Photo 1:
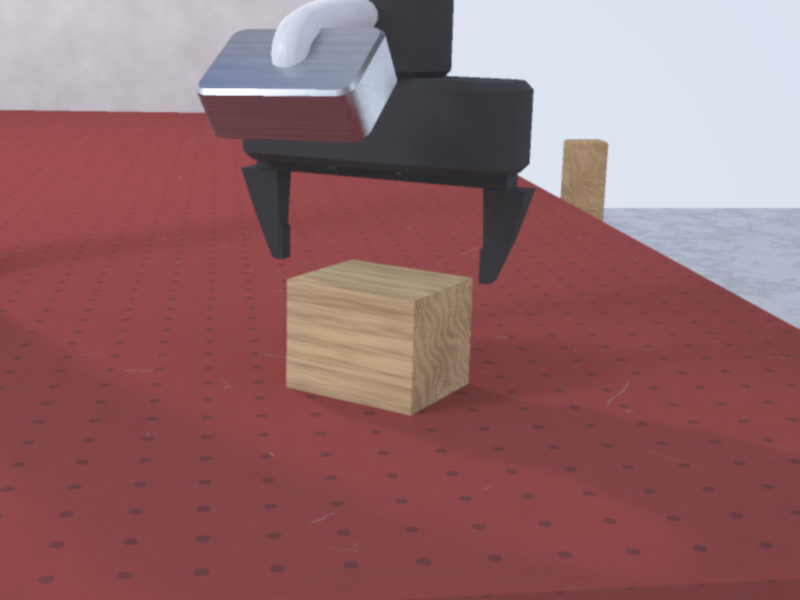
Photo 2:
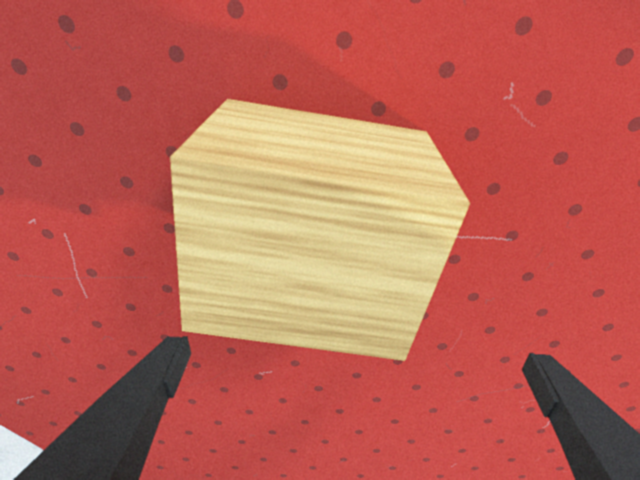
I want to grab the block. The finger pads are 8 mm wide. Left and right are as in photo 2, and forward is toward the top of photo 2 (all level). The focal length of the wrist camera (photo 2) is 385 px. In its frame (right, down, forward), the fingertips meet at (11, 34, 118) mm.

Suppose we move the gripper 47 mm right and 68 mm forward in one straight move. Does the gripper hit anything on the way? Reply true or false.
true

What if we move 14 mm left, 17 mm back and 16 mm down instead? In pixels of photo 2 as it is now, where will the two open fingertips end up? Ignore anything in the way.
(175, 342) and (454, 356)
